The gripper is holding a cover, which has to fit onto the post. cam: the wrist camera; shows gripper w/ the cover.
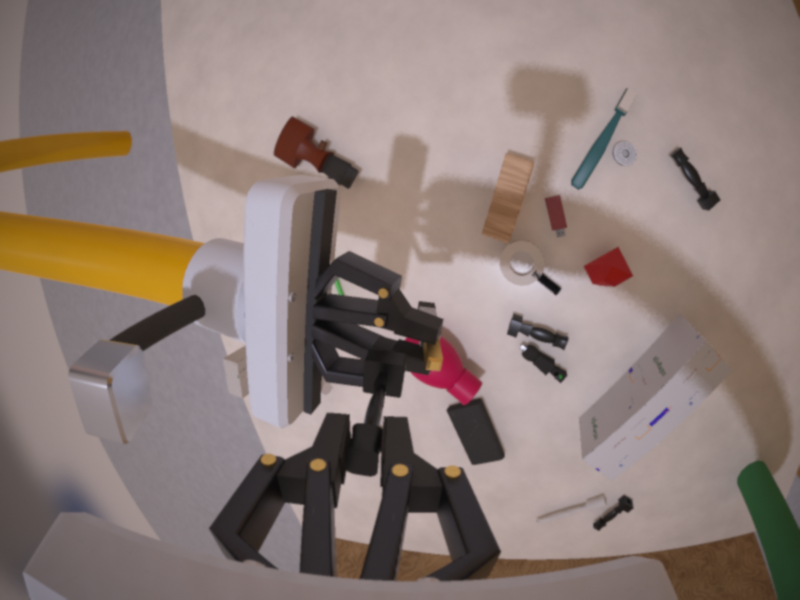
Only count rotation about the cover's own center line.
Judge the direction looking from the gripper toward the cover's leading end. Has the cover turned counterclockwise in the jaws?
No
